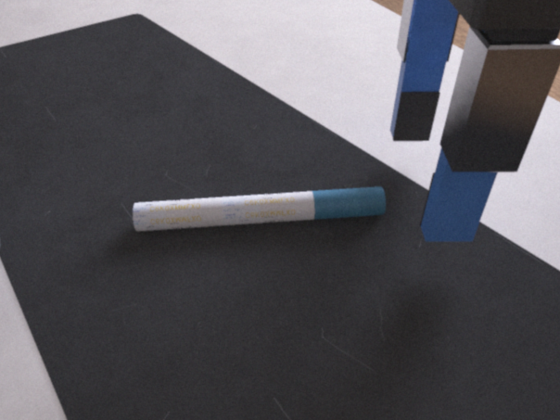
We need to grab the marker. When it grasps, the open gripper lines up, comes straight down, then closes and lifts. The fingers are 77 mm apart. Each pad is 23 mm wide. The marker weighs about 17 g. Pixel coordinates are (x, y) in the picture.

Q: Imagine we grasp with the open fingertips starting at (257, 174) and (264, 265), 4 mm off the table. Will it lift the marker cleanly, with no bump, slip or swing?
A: Yes.
